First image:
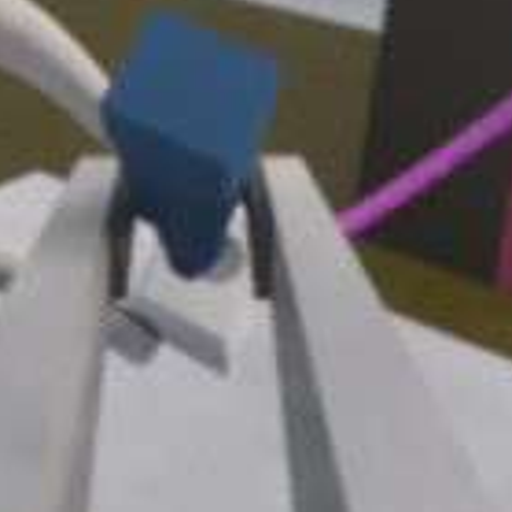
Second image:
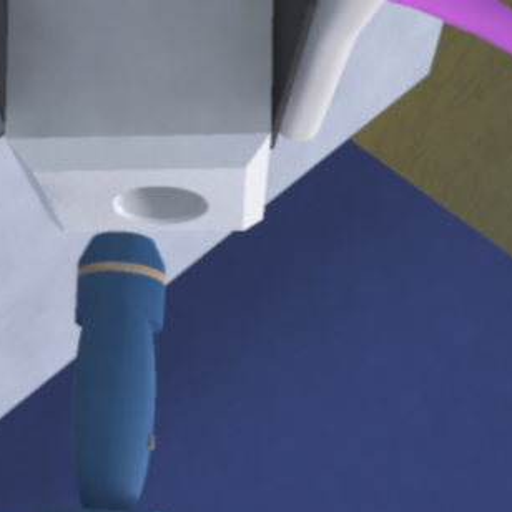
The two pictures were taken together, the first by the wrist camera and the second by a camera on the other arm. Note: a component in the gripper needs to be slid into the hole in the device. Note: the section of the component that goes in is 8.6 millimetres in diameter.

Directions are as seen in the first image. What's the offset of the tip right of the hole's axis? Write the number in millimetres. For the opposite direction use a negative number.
-4.3
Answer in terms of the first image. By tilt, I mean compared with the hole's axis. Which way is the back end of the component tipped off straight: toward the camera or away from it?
The back end is tipped toward the camera.
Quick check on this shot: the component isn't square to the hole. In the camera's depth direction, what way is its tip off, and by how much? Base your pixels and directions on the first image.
Away from the camera, 2°
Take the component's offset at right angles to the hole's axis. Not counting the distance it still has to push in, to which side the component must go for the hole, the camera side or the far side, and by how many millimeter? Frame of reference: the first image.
To the far side, 1.8 mm.
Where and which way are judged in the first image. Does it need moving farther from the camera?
Yes.
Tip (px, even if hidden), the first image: [190, 257]
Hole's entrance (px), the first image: [216, 257]
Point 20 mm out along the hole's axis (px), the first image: [219, 217]
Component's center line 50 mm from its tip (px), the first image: [191, 147]
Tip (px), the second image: [123, 242]
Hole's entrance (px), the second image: [160, 206]
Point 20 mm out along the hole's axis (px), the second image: [157, 402]
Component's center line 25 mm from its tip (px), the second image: [109, 497]
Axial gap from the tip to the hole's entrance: 4.8 mm
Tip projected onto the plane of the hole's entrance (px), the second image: [124, 193]
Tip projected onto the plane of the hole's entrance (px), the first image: [190, 266]
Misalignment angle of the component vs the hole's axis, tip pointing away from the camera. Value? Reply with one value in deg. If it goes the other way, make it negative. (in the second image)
-1
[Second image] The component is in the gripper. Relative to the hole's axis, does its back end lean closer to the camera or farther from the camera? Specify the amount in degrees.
Farther, 1°
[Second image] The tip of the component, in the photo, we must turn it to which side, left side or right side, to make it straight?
left
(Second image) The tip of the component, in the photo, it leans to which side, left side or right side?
right
